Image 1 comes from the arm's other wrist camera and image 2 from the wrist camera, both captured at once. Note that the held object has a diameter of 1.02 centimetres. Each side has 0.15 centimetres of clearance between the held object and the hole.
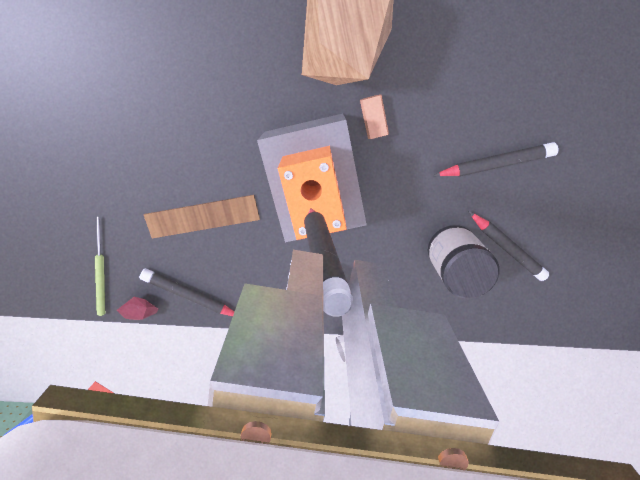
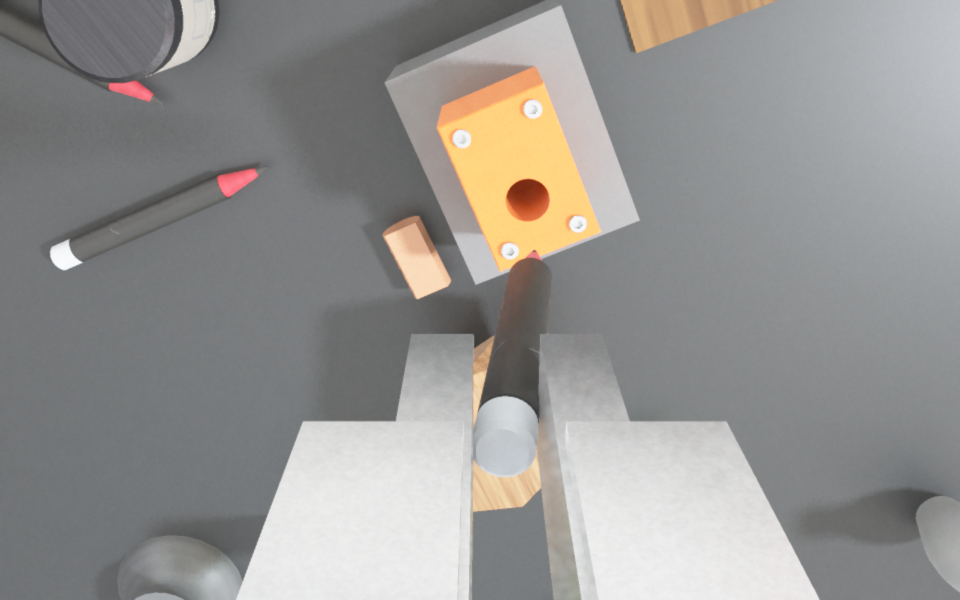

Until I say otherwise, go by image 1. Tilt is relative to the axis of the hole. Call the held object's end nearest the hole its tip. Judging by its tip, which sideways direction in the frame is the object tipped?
Left
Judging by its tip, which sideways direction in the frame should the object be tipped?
Right
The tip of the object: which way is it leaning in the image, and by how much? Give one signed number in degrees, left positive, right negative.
6.3°
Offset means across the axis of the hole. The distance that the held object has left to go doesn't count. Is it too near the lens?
Yes
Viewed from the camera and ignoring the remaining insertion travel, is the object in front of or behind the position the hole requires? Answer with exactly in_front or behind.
in_front
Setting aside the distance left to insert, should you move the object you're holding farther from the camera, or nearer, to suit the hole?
Farther
